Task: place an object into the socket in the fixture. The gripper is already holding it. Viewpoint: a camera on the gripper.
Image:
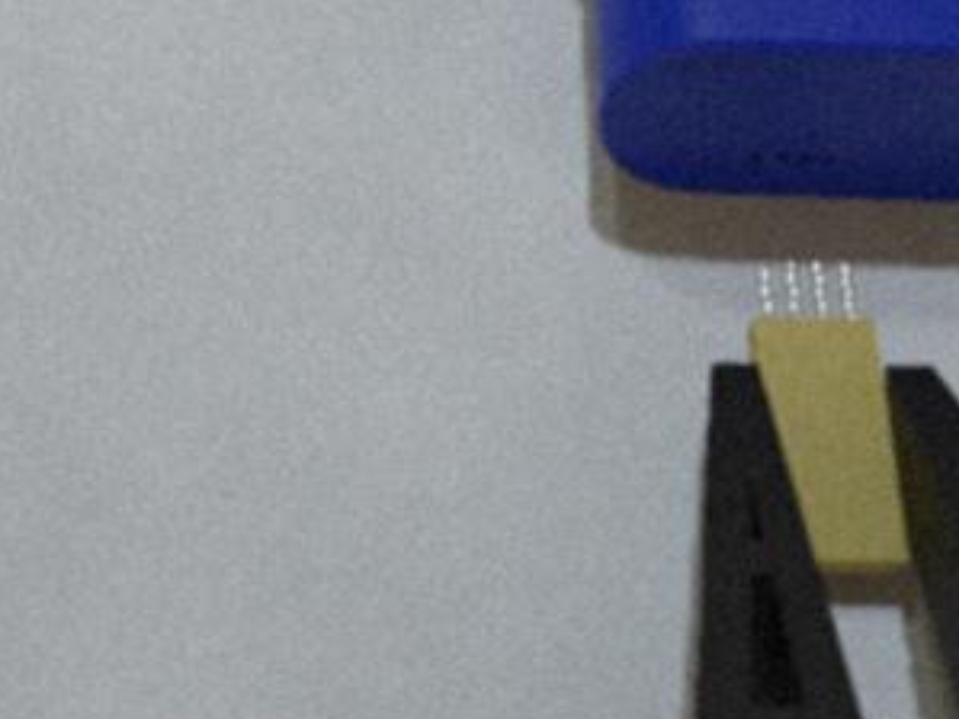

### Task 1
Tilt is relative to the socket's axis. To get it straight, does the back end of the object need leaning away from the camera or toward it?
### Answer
Toward the camera

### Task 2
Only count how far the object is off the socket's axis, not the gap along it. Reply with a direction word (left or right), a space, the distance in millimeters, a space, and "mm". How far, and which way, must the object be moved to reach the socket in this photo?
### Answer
right 0.7 mm

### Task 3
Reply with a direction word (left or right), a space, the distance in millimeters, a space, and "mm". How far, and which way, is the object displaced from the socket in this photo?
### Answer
left 0.7 mm

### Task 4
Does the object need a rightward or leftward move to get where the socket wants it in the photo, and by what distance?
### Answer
Rightward, 0.7 mm
